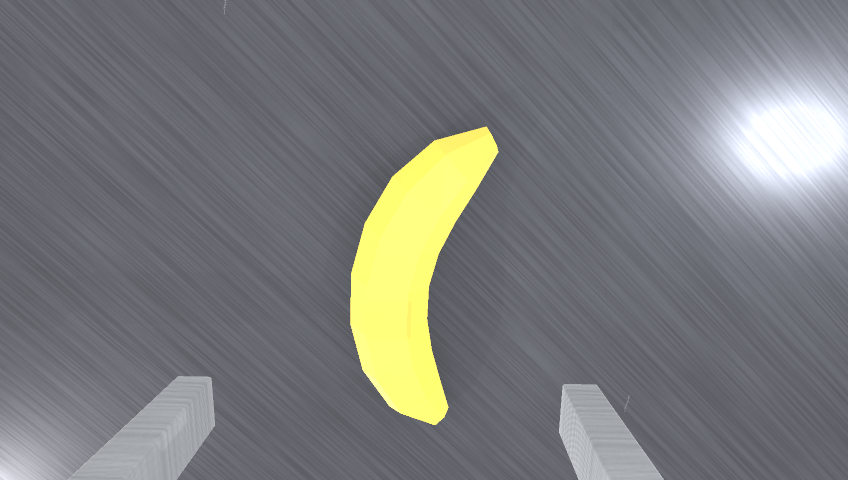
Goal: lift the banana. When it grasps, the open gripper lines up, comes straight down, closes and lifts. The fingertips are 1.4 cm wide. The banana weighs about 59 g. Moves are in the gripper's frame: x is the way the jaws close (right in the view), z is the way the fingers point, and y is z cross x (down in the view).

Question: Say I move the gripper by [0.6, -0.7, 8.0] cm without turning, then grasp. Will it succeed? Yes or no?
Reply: Yes
